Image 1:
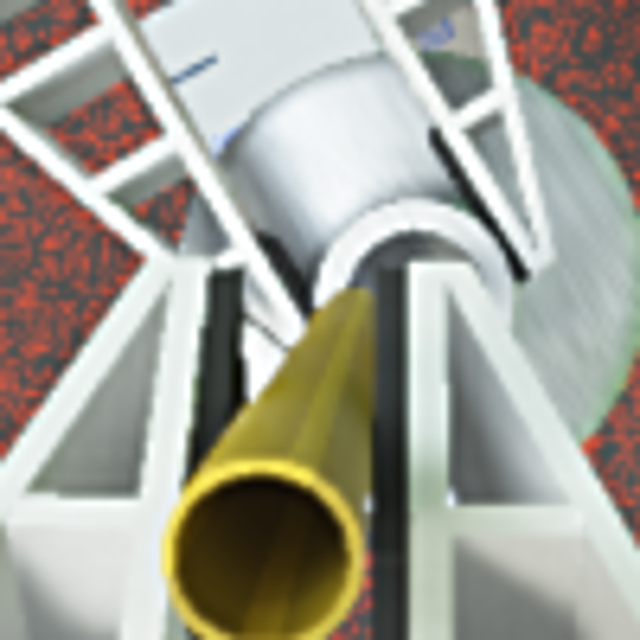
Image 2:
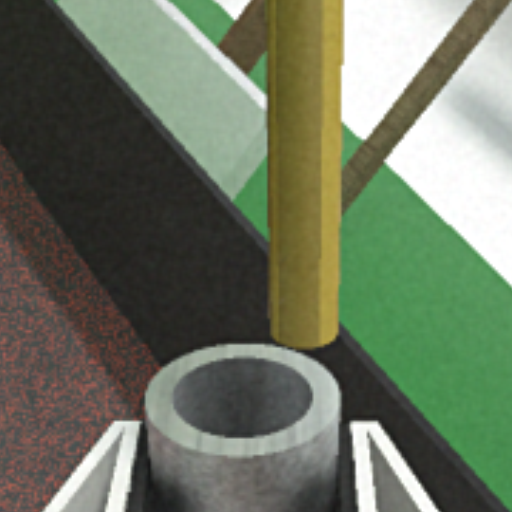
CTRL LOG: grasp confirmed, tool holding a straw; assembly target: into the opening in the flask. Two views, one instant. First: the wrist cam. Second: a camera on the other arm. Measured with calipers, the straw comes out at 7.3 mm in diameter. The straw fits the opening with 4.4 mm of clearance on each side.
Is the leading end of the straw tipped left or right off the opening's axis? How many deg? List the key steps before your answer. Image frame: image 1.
Leading end at (351, 319)
50 mm back along its center line: (339, 352)
If it were straight, that would be at (338, 357)
The difference has a component of 0.9 px right
At about 11.76 px/mm, that's 0.9 / 11.76 = 0.1 mm
Its back end leans asin(0.1 / 50) = 0° that way
Answer: 0°
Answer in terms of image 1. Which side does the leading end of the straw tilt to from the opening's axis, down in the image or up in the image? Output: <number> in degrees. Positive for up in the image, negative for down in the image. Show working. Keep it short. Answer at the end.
Leading end at (351, 319)
50 mm back along its center line: (339, 352)
If it were straight, that would be at (338, 357)
The difference has a component of 5.2 px up in the image
At about 11.59 px/mm, that's 5.2 / 11.59 = 0.4 mm
Its back end leans asin(0.4 / 50) = 0° that way
Answer: 0
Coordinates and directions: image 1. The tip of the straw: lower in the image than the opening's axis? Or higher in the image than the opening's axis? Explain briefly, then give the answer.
Leading end at (351, 319), opening at (415, 298)
Gap along the axis ≈ 10.1 mm
Pushed straight in, it lands at (353, 313)
Its miss has a component of 15.1 px down in the image
Scale that way ≈ 8.69 px/mm
Offset = 15.1 / 8.69 = 1.7 mm
Answer: lower
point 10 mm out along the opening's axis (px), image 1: (416, 303)
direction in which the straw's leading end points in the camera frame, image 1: [-0.02, 0.19, 0.98]
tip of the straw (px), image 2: (303, 330)
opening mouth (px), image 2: (242, 395)
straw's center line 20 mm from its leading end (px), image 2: (304, 153)
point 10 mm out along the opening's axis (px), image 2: (240, 320)
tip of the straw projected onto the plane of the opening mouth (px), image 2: (302, 406)
